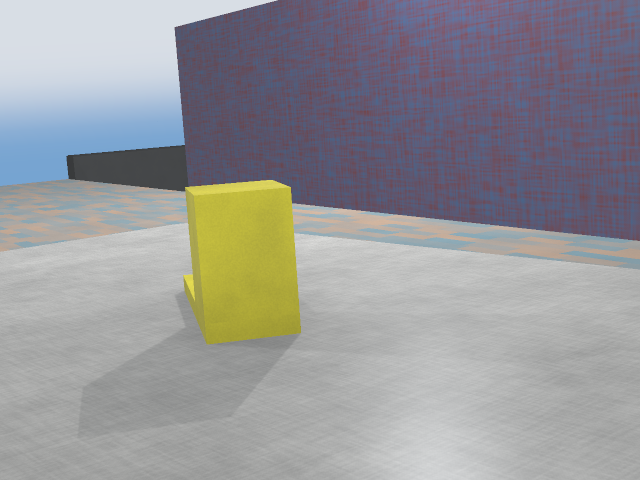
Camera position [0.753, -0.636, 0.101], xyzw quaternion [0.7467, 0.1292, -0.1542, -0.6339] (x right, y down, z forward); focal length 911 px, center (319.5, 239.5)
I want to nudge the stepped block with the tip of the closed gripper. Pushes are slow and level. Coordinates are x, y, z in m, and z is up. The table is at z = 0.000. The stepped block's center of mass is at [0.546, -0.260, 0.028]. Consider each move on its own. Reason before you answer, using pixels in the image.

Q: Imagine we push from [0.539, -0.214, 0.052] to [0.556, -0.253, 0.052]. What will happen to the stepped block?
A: Center of mass: [238, 264]
Path: [264, 202] to [260, 211]
Looking along the push, its line passes 0.012 m left of the center of mass.
Pushing on the left turns it clockwise.
Answer: It slides, and turns clockwise by about 20° (seen from above).

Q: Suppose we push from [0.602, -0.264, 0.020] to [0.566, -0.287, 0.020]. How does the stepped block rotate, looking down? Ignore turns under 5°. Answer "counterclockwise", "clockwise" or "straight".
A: Center of mass: [238, 264]
Path: [346, 284] to [251, 294]
Looking along the push, its line passes 0.034 m left of the center of mass.
Pushing on the left turns it clockwise.
Answer: clockwise
